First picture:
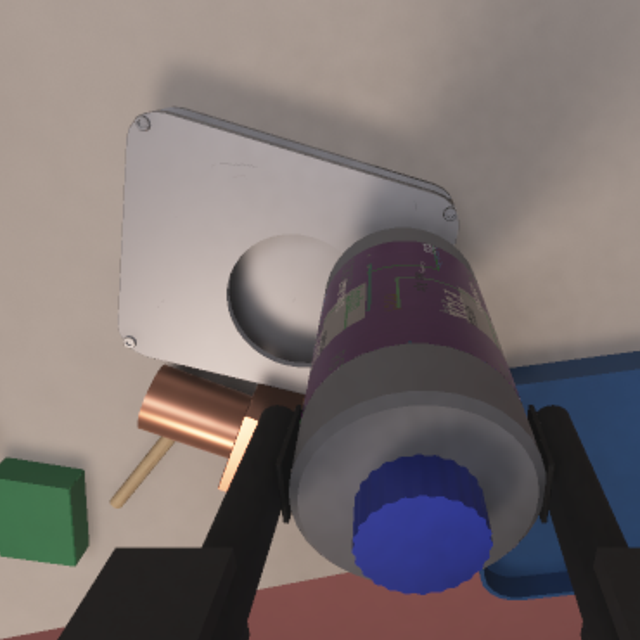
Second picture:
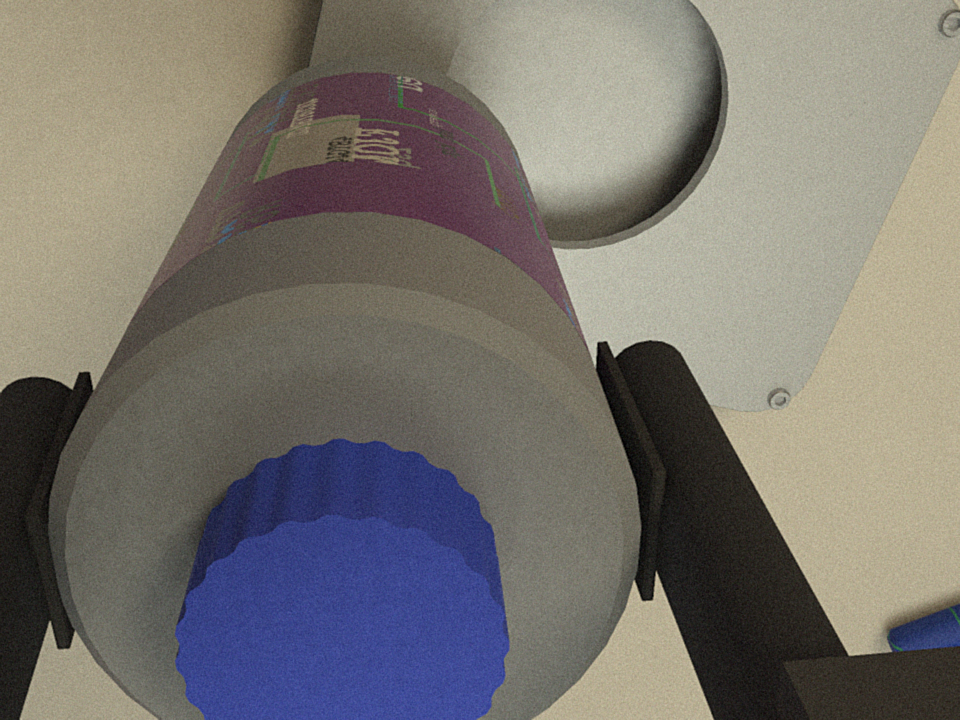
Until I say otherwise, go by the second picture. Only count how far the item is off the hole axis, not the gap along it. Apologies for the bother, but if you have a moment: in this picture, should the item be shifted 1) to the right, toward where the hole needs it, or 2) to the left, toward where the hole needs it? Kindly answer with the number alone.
1

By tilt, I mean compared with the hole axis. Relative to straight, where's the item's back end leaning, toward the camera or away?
It's leaning toward the camera.

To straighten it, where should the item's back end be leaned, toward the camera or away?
It should be leaned away from the camera.
